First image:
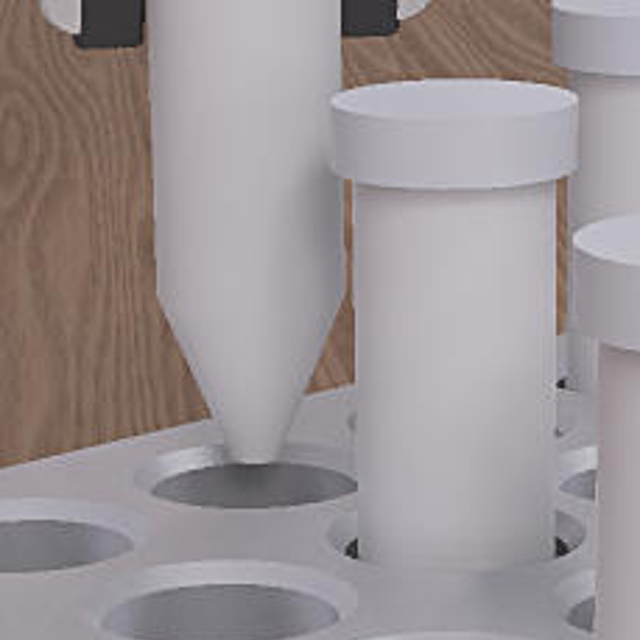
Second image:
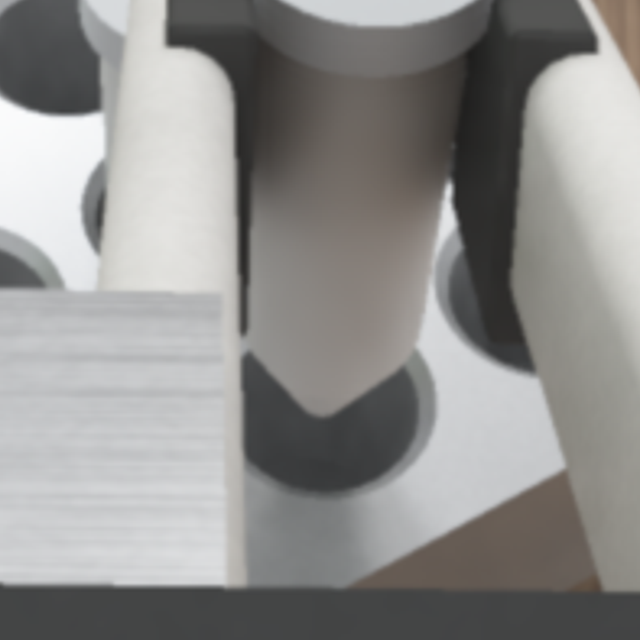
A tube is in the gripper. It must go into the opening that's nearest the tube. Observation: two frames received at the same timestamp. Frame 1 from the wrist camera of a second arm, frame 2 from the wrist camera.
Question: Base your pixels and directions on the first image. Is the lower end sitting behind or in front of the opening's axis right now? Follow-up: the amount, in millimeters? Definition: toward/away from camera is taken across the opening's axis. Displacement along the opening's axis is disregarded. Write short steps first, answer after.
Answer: The first image: lower end at [255, 457], opening at [254, 474]
The second image: lower end at [321, 397], opening at [322, 397]
Let g be the gap along the axis, d the offset away from the first image's camera, and s the offset to the right in the first image
s ≈ 0.1 mm
In the first image it looks 1.4 mm out along the axis: 0.96 g + 0.27 d = 1.4
In the second image it looks 0.0 mm out along the axis: 0.52 g - 0.86 d + 0.04 s = 0.0
Solving: g = 1.2 mm, d = 0.8 mm
Answer: 0.8 mm behind

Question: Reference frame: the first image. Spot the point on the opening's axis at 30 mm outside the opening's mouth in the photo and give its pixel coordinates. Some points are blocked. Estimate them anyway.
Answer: [244, 134]

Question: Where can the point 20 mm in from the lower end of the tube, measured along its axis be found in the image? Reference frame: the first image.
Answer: [249, 234]

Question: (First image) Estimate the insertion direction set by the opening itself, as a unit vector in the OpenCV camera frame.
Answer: [0.01, 0.94, 0.35]

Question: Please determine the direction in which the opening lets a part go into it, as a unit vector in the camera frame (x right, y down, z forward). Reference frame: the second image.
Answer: [-0.02, 0.62, 0.79]

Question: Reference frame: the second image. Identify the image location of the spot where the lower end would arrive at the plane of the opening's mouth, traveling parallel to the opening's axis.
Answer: [320, 404]

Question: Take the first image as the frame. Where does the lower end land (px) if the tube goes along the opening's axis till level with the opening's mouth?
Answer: [255, 471]

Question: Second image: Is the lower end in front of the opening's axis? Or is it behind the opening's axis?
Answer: In front
